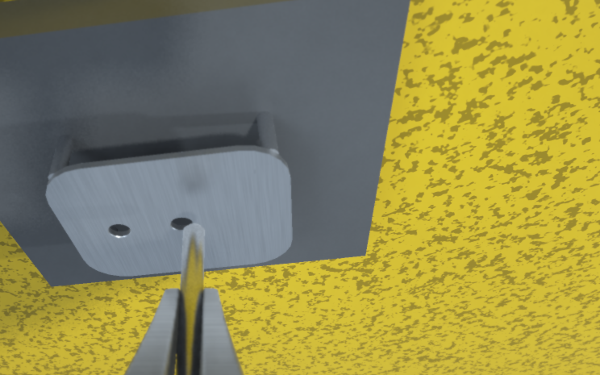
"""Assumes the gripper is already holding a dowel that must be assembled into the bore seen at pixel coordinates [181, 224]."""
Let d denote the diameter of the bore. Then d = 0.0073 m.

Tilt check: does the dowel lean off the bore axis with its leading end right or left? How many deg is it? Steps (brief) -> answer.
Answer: Leading end at (194, 227)
30 mm back along its center line: (190, 323)
If it were straight, that would be at (194, 323)
The difference has a component of 3.8 px left
At about 3.81 px/mm, that's 3.8 / 3.81 = 1.0 mm
Its rear end leans asin(1.0 / 30) = 2° that way, so its leading end points right
Final answer: Right, 2 degrees

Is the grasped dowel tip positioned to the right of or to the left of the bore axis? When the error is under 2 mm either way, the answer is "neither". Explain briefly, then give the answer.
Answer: Leading end at (194, 227), bore at (181, 224)
Gap along the axis ≈ 8.6 mm
Pushed straight in, it lands at (194, 204)
Its miss has a component of 12.1 px right
Scale that way ≈ 3.08 px/mm
Offset = 12.1 / 3.08 = 3.9 mm
Final answer: Right

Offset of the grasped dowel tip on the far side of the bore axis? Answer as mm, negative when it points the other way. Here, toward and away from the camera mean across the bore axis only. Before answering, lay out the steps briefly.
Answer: Leading end at (194, 227), bore at (181, 224)
Gap along the axis ≈ 8.6 mm
Pushed straight in, it lands at (194, 204)
Its miss has a component of 19.4 px to the near side
Scale that way ≈ 1.81 px/mm
Offset = 19.4 / 1.81 = 10.7 mm
Final answer: -10.7

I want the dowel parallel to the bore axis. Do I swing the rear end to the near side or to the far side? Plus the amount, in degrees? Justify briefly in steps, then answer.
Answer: Leading end at (194, 227)
30 mm back along its center line: (190, 323)
If it were straight, that would be at (194, 323)
The difference has a component of 0.0 px to the far side
At about 1.64 px/mm, that's 0.0 / 1.64 = 0.0 mm
Its rear end leans asin(0.0 / 30) = 0° that way
Final answer: 0 degrees

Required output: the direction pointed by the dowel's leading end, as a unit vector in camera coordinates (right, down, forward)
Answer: [-0.01, -0.72, 0.70]

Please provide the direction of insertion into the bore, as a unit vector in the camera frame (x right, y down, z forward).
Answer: [-0.04, -0.72, 0.69]
